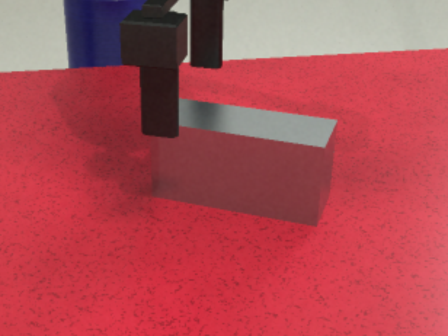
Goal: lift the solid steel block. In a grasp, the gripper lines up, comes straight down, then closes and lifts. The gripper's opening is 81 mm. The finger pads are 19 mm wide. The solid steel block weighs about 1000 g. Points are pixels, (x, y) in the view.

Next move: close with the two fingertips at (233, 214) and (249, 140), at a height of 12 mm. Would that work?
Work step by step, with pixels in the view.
Way in: clear.
The fingers overlap it by 33 mm from their tips.
Width at the pads: 35 mm
Once gripped, the pads press on it head-on.
Weight: about 1000 g
Center of mass: (241, 159), 0 mm horizontally from the middle of where it's gripped
The pads can hold that.
Answer: Yes.
